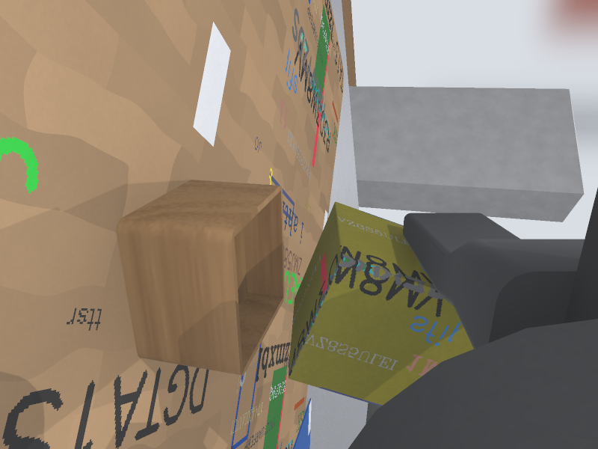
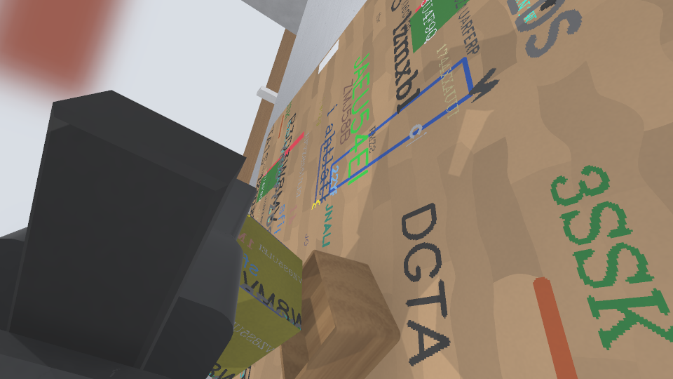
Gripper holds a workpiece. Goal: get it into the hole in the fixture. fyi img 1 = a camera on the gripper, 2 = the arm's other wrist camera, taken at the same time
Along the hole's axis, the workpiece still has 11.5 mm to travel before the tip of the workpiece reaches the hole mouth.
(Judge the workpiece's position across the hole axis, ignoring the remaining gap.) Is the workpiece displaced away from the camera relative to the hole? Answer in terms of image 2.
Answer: No
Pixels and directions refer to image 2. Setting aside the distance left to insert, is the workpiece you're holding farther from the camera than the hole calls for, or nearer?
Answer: Nearer
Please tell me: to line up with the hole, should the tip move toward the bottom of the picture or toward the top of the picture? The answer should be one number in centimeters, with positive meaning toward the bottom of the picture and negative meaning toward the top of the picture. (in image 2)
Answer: -0.15
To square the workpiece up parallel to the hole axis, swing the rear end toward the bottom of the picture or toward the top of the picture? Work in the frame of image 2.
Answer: Down
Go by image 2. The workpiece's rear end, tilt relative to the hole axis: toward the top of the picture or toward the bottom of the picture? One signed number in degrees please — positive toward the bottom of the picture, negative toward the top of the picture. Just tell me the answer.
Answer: -22
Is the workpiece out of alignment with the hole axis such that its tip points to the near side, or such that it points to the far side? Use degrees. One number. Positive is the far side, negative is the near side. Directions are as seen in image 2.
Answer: 8
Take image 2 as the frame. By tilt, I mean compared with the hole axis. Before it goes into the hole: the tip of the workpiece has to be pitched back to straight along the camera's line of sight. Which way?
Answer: Toward the lens
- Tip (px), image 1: (313, 282)
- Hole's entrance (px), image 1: (263, 272)
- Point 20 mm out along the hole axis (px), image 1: (355, 283)
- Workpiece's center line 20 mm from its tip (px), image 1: (401, 311)
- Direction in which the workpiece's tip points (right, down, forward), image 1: [-0.94, -0.32, -0.11]
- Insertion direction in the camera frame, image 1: [-0.97, -0.08, 0.22]
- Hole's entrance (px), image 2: (301, 315)
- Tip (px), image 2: (267, 316)
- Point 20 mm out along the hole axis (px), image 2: (240, 306)
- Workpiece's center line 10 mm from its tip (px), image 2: (242, 297)
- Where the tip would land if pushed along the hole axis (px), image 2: (301, 321)
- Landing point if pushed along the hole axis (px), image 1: (260, 276)
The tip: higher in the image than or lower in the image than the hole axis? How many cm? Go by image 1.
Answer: 0.08 cm lower
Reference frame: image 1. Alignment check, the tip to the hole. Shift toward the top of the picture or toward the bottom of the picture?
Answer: Up
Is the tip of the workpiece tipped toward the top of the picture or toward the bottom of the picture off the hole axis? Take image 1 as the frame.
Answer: Up
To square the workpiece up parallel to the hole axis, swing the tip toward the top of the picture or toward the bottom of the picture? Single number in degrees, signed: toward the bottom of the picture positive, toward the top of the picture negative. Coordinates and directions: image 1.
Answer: 11
